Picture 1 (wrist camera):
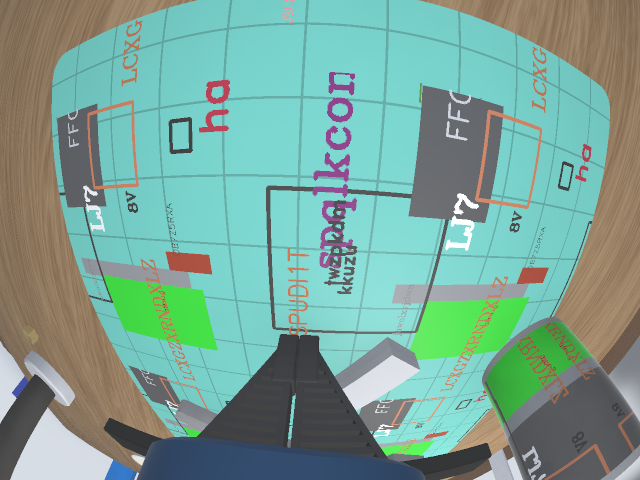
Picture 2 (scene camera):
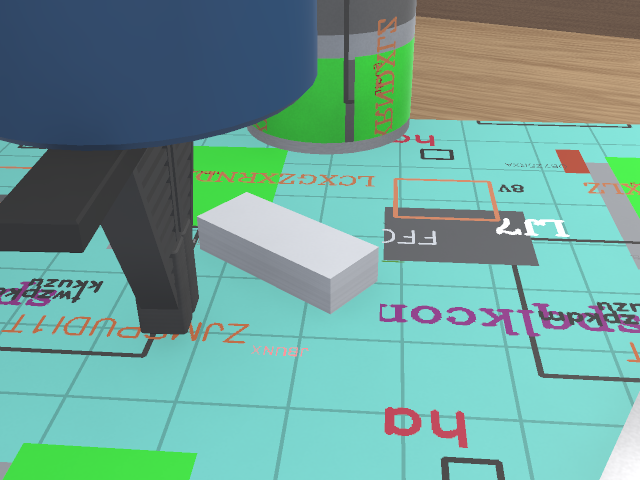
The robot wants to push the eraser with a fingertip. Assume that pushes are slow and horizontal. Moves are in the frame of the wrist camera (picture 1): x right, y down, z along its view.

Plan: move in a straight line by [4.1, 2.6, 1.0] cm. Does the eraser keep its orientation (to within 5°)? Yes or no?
No
